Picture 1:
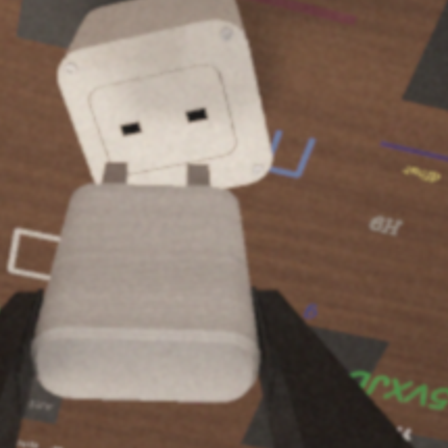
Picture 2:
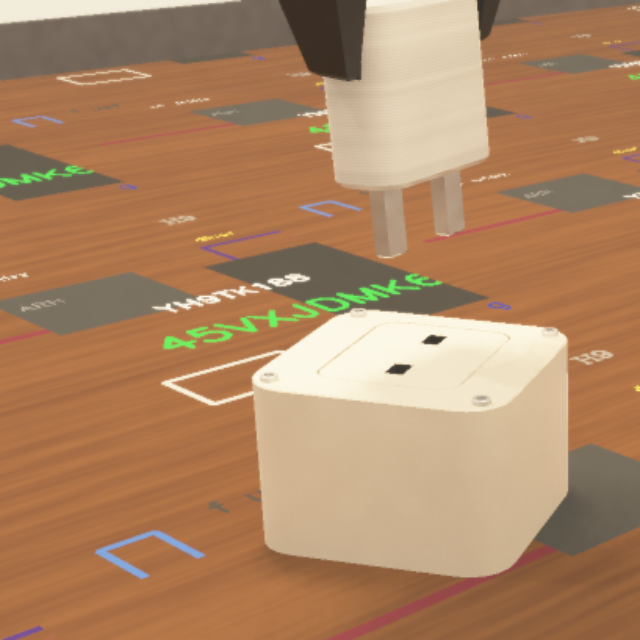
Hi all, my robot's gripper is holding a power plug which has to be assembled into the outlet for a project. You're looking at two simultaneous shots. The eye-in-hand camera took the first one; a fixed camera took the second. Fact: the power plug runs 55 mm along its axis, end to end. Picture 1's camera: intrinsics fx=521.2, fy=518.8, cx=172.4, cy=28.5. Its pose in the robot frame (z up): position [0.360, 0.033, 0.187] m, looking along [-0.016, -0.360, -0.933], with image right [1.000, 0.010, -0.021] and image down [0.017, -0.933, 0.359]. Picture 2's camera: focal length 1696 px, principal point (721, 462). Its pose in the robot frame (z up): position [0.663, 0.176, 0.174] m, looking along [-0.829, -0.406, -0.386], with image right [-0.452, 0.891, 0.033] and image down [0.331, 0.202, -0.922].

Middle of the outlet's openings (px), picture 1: (163, 122)
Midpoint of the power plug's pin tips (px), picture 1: (157, 167)
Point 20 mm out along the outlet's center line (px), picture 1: (160, 158)
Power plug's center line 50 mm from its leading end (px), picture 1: (146, 343)
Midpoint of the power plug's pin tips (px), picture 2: (421, 243)
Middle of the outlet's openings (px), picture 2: (416, 354)
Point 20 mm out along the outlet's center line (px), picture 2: (413, 272)
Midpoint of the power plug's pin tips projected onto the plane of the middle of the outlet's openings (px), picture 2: (425, 354)
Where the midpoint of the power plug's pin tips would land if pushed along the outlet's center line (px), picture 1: (161, 116)

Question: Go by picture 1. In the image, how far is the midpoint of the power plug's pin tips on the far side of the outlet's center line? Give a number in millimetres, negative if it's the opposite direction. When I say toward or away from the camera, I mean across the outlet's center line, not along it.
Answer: -2

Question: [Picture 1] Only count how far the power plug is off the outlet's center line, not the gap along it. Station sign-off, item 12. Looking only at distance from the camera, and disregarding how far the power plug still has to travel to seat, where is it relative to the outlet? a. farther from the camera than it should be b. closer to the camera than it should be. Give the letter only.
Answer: b

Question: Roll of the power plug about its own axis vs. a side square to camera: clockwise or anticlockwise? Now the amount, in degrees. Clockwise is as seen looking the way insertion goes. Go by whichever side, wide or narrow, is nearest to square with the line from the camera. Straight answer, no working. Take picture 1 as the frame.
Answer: Anticlockwise, 2°

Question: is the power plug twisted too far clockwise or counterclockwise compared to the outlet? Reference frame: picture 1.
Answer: clockwise

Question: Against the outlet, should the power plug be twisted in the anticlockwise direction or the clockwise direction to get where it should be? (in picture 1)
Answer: anticlockwise

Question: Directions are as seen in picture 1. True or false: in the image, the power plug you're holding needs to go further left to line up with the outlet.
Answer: False

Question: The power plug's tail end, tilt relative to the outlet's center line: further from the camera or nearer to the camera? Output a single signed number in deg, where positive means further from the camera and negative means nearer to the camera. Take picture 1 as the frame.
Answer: 4

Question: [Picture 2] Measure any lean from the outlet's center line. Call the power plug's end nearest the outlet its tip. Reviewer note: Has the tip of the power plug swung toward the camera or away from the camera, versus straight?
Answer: The tip has swung 2° toward the camera.

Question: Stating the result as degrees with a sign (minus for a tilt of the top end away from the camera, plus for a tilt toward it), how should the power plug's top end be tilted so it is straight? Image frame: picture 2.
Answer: +2°
